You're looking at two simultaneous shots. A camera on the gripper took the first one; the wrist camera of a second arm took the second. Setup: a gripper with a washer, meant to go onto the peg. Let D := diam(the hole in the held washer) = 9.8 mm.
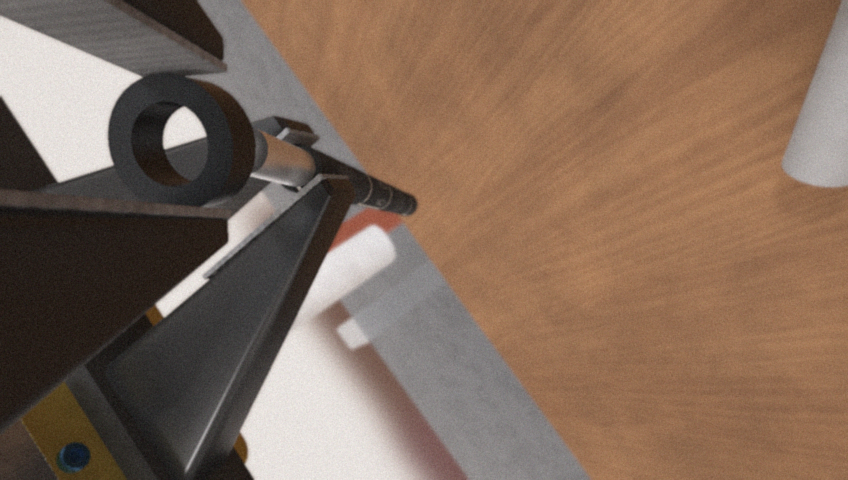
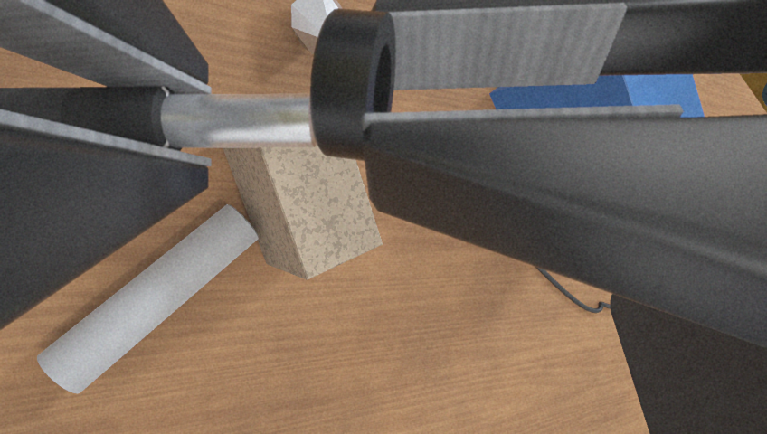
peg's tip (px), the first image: (245, 150)
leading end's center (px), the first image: (198, 144)
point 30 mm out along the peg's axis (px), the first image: (34, 78)
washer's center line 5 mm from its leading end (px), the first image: (173, 144)
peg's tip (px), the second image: (313, 120)
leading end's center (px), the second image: (333, 85)
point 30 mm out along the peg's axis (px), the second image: (562, 119)
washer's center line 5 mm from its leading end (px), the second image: (376, 90)
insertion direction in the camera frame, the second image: [-1.00, 0.00, 0.03]
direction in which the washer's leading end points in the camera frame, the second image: [-0.98, -0.15, 0.14]
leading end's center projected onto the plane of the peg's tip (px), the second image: (307, 85)
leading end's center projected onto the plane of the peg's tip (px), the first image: (211, 148)
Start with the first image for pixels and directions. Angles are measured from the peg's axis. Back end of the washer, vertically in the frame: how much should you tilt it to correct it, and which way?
10.4°, up
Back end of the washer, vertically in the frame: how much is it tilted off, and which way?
10.4°, down
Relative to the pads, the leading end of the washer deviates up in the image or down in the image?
up
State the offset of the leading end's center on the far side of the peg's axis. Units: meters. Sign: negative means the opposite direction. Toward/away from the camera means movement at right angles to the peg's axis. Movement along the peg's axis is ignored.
0.005
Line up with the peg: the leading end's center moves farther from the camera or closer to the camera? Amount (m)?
closer, 0.005 m
